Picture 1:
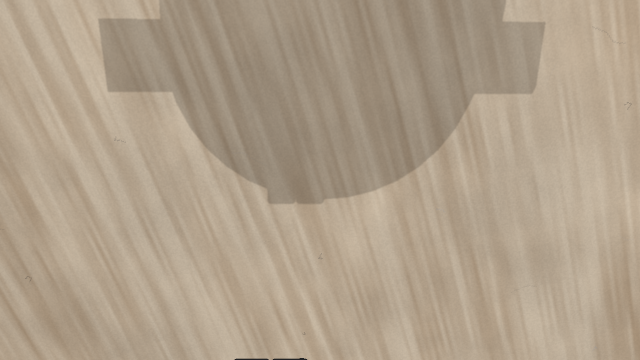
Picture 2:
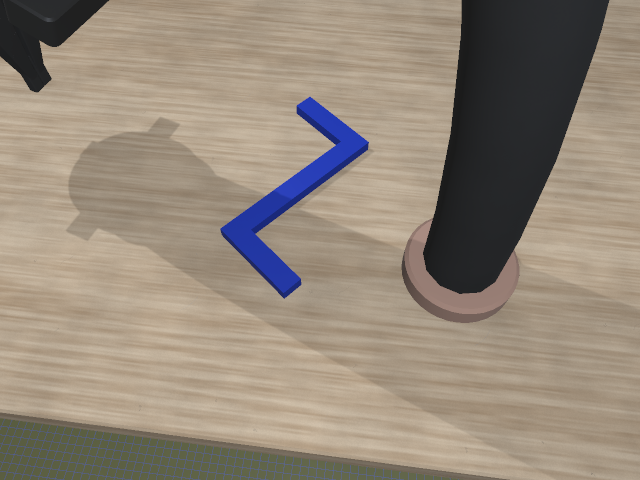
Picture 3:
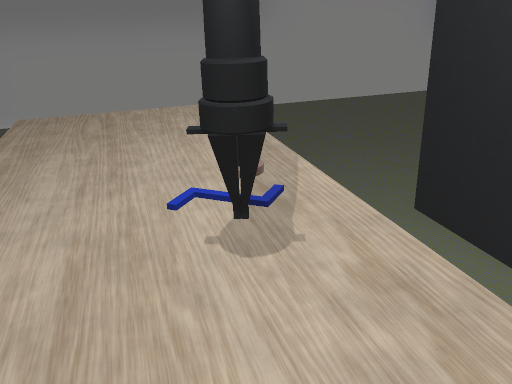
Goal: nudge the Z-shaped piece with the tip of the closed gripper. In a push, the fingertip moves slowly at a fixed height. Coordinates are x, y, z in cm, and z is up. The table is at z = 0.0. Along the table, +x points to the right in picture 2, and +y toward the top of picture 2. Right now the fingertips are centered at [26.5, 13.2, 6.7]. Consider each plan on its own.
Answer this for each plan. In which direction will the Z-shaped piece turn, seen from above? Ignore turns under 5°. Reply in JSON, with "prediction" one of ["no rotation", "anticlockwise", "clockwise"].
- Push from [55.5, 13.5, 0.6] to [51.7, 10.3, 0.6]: {"prediction": "no rotation"}
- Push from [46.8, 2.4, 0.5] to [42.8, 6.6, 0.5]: {"prediction": "clockwise"}
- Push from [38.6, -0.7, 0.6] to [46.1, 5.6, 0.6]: {"prediction": "no rotation"}
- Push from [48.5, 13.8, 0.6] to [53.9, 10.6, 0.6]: {"prediction": "clockwise"}
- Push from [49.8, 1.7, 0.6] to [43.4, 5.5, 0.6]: {"prediction": "clockwise"}
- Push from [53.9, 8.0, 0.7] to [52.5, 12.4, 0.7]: {"prediction": "anticlockwise"}
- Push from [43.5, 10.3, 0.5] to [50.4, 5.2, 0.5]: {"prediction": "anticlockwise"}
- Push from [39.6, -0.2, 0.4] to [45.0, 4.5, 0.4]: {"prediction": "no rotation"}
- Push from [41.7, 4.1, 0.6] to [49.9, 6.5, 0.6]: {"prediction": "anticlockwise"}
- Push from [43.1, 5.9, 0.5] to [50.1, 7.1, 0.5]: {"prediction": "anticlockwise"}
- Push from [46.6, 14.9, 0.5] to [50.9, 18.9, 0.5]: {"prediction": "clockwise"}
